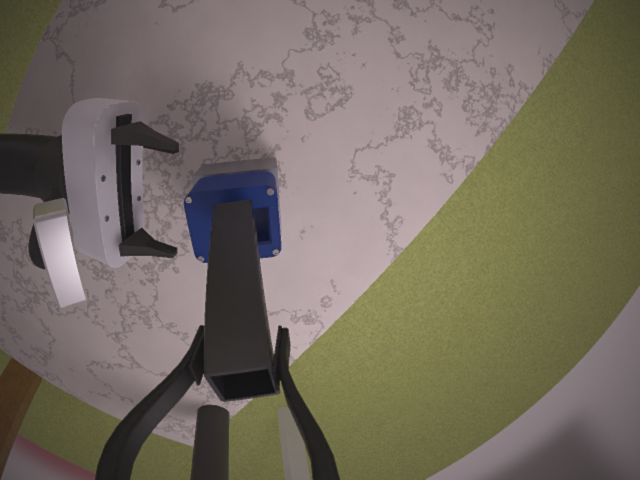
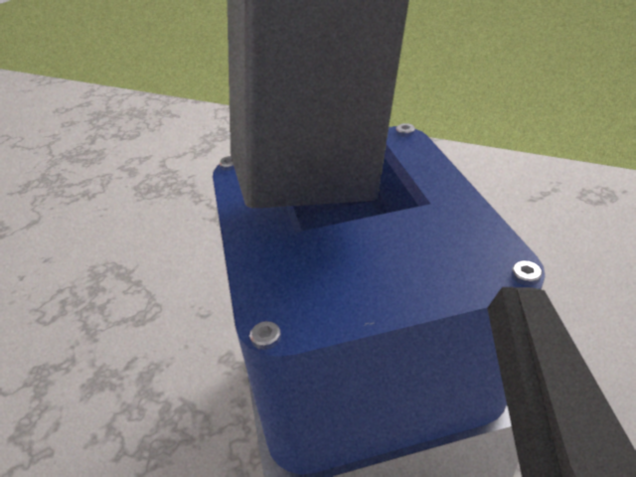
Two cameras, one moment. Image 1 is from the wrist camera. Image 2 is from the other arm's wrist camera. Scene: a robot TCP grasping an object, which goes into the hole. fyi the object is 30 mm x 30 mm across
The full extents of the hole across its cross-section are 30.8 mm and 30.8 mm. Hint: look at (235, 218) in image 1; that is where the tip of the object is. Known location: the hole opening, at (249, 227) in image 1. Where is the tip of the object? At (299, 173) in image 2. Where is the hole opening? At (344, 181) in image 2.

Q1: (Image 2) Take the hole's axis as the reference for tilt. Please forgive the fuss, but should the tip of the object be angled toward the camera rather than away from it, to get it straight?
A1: No
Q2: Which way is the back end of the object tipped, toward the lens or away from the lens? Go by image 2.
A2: Away from the lens
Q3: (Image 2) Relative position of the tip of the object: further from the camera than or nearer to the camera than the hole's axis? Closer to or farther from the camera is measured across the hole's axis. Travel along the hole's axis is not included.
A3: Nearer
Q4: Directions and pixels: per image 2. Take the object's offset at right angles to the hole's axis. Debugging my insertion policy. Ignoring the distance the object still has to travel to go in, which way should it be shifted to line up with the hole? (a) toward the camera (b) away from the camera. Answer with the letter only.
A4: b
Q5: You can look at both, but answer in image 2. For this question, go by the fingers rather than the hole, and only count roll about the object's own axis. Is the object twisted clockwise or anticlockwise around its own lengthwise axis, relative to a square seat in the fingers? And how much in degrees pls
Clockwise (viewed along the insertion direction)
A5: Clockwise, 1 deg
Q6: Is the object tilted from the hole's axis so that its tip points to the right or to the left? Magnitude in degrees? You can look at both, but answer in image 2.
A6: Left, 9 deg
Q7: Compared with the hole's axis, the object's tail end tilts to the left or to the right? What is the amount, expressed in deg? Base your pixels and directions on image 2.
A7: Right, 9 deg
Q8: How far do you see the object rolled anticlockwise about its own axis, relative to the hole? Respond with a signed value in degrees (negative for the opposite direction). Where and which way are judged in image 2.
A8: +1
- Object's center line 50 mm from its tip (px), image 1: (236, 259)
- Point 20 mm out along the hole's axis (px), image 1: (248, 237)
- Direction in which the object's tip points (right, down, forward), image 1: [-0.24, -0.57, 0.78]
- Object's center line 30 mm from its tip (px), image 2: (308, 42)
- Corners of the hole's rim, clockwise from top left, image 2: (278, 163), (379, 144), (420, 201), (301, 226)
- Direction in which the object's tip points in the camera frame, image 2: [-0.08, 0.83, 0.55]
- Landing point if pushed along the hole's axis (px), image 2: (304, 210)
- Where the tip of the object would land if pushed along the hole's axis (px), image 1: (236, 213)
